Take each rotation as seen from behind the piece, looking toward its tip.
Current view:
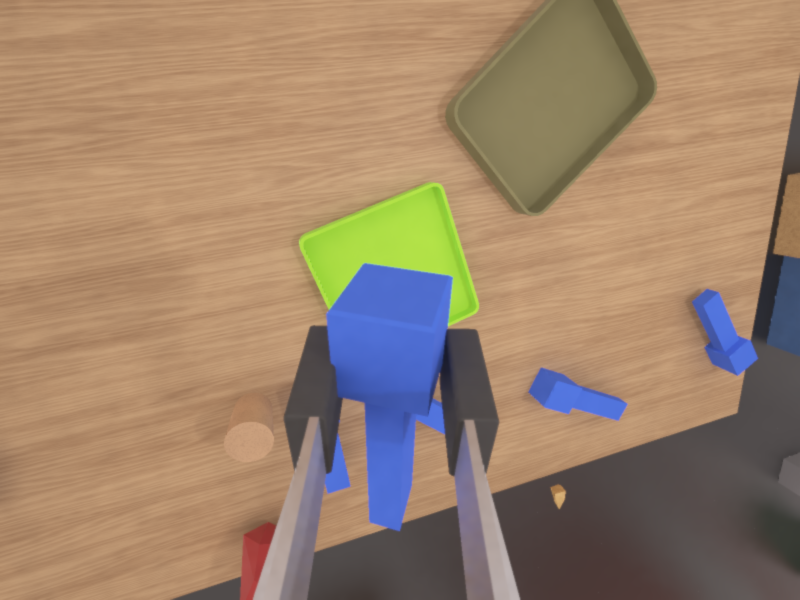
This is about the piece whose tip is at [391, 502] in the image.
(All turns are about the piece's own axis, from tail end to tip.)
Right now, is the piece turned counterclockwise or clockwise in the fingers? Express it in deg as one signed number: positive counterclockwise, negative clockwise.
-15
